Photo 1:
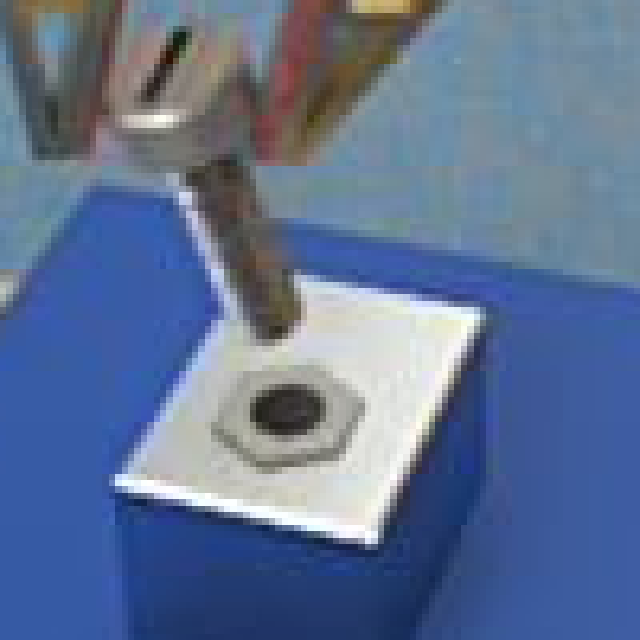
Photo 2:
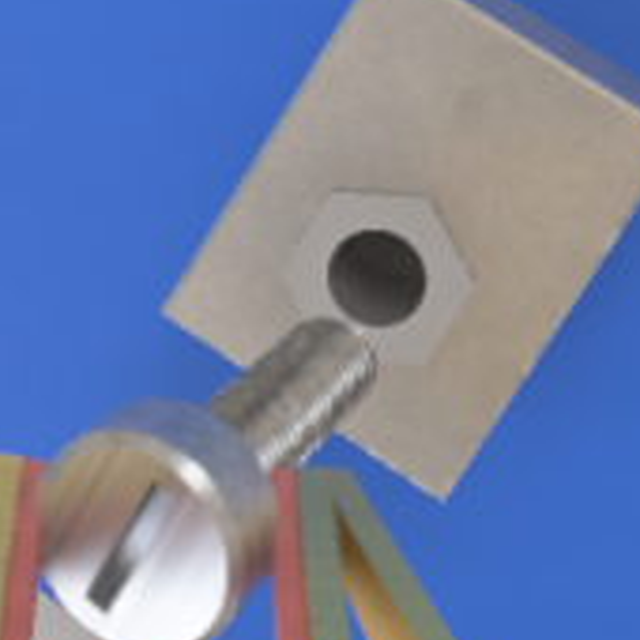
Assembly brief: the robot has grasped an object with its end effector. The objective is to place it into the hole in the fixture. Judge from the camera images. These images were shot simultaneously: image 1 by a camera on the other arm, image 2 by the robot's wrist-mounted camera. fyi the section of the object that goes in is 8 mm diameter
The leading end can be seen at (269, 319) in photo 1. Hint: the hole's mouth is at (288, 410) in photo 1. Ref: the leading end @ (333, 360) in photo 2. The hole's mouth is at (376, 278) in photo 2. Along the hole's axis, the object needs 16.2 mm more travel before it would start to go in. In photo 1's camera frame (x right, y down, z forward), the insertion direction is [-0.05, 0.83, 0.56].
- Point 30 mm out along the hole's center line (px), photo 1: (277, 194)
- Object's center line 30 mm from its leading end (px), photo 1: (188, 120)
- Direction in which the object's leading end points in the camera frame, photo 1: [0.16, 0.72, 0.68]
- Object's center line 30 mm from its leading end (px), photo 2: (178, 503)
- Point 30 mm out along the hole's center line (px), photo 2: (339, 367)
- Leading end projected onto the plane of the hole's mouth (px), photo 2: (354, 313)
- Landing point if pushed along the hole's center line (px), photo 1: (275, 432)
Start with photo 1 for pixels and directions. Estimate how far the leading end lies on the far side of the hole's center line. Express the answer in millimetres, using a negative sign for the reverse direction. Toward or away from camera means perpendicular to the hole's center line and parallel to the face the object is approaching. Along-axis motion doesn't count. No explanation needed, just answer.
-3.4
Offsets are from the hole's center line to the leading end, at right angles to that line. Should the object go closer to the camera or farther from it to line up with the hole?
Farther
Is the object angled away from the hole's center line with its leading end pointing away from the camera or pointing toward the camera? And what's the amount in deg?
Away, 7°
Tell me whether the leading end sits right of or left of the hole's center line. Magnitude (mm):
Left, 1.5 mm
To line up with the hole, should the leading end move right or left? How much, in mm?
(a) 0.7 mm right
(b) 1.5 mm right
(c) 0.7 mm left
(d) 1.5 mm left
b
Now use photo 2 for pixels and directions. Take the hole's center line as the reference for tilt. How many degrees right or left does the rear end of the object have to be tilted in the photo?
14° right.
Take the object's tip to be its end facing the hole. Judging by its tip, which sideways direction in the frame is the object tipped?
Right
